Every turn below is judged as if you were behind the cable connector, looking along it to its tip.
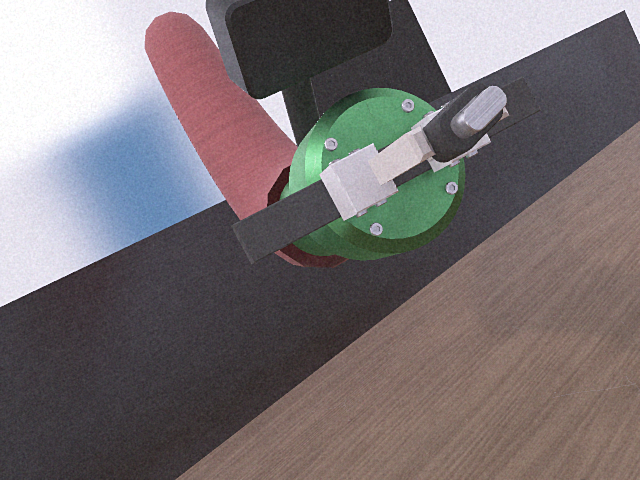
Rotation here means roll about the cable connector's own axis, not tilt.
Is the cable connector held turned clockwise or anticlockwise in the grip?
clockwise
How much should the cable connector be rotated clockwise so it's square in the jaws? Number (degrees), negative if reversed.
-15.7
